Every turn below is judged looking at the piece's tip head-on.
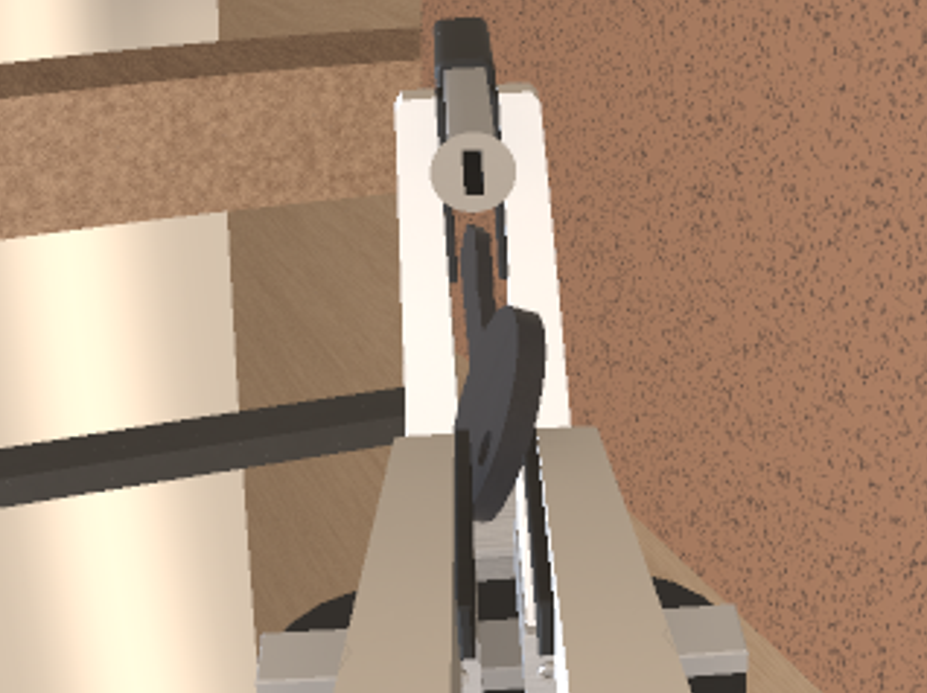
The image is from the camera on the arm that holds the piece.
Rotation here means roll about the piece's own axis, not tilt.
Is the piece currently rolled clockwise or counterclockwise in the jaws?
Counterclockwise
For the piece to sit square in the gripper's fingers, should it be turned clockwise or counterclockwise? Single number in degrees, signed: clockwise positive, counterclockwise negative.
21.6
